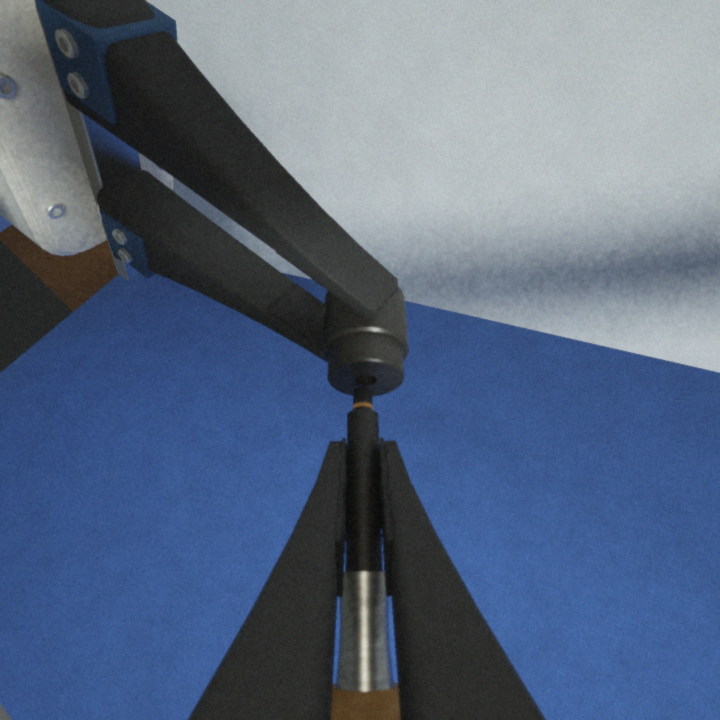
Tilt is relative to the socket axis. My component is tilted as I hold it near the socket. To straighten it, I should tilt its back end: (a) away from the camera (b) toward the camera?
b

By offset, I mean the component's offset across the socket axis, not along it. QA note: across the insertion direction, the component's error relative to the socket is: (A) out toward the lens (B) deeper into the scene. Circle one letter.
B

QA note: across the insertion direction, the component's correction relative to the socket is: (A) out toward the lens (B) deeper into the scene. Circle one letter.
A

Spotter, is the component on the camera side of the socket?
No

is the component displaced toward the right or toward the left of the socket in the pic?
toward the left

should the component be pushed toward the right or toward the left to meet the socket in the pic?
toward the right
